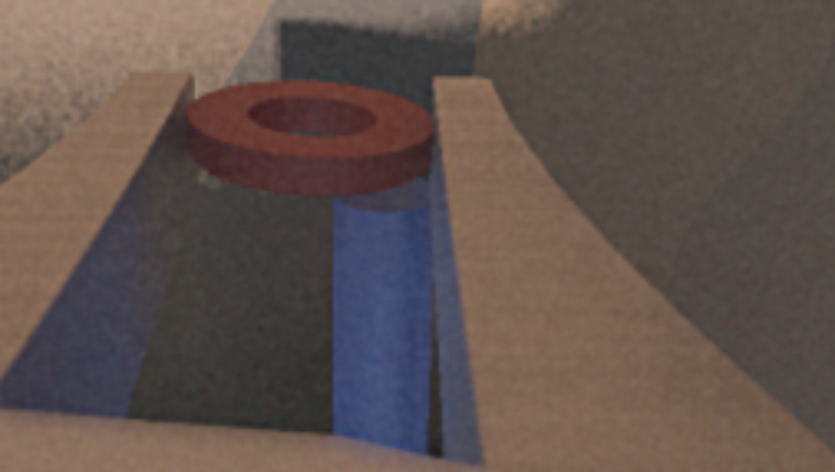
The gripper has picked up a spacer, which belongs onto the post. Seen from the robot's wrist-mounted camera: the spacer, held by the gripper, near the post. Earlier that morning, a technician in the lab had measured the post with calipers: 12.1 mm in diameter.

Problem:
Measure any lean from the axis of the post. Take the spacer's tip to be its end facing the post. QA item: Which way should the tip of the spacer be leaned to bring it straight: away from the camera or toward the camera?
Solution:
The tip should be leaned 2° away from the camera.
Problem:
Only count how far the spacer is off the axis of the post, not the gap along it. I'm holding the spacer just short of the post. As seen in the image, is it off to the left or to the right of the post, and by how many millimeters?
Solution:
To the left, 8.3 mm
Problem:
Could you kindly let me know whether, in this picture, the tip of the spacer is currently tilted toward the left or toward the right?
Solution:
The tip is tilted toward the left.
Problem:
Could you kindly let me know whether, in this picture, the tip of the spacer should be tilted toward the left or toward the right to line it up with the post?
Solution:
The tip should be tilted toward the right.
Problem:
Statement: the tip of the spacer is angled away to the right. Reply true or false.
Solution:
false
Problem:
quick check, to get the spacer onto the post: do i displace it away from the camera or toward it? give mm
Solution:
away from the camera, 9.6 mm
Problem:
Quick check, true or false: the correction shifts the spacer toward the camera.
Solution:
False
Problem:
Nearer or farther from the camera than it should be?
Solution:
nearer
